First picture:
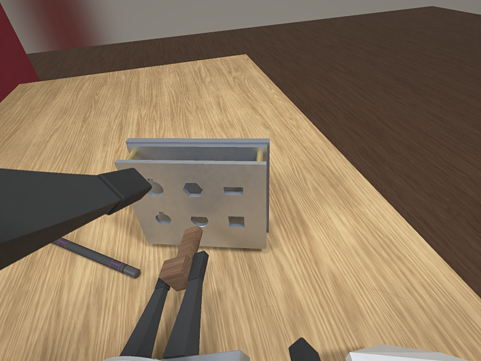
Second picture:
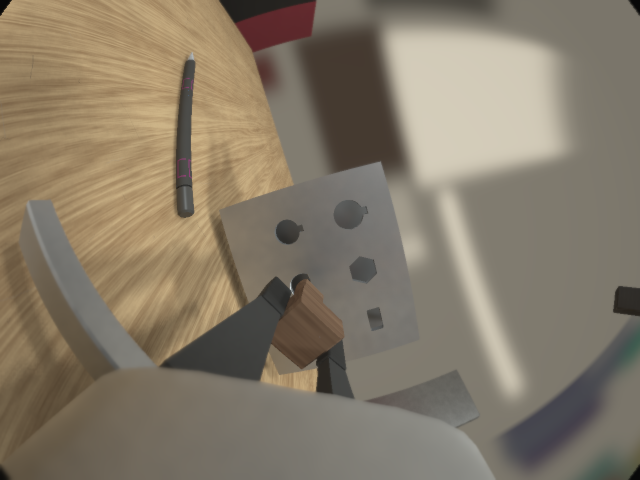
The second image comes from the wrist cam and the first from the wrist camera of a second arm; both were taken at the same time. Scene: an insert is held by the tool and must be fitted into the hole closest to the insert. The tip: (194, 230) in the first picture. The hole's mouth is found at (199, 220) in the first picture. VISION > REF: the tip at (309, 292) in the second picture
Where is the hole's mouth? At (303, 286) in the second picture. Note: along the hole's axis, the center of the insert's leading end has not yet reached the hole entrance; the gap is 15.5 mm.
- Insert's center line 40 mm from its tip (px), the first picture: (181, 271)
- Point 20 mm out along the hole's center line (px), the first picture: (194, 238)
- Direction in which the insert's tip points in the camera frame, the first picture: [0.10, -0.64, 0.77]
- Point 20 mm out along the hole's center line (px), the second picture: (300, 298)
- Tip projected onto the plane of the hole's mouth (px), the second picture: (310, 283)
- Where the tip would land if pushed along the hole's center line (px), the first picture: (197, 217)
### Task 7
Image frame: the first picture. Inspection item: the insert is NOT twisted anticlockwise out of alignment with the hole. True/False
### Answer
False
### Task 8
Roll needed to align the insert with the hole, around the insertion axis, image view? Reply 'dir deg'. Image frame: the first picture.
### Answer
cw 28
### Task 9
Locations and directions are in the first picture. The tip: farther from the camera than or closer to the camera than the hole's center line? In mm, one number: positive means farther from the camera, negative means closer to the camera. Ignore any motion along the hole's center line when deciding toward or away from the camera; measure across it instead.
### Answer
-4.2
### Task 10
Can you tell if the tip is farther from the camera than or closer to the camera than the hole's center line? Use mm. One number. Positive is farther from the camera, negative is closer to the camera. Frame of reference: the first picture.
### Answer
-4.2
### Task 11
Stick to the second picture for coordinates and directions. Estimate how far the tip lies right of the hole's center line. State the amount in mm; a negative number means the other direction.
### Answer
+3.8
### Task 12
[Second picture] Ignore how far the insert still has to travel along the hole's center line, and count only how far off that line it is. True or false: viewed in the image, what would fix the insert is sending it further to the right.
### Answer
False
